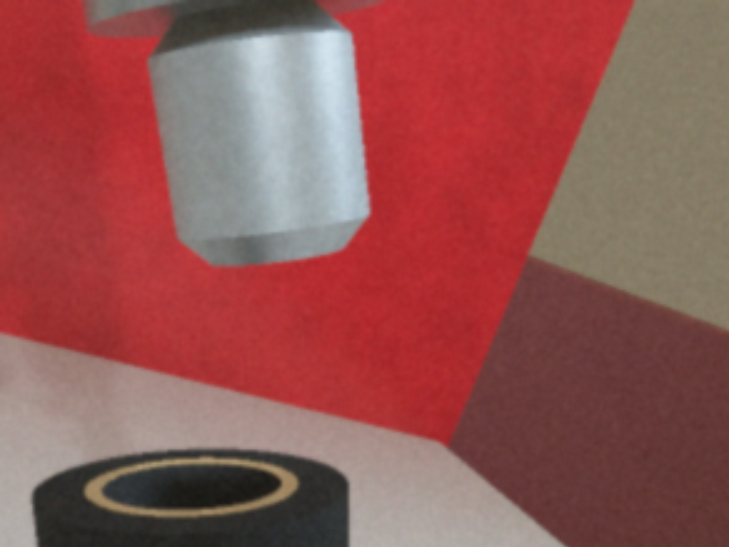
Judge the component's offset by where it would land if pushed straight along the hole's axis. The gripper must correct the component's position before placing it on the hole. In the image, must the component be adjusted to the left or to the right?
To the left
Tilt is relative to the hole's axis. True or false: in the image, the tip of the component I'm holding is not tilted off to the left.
True
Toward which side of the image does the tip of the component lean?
Right
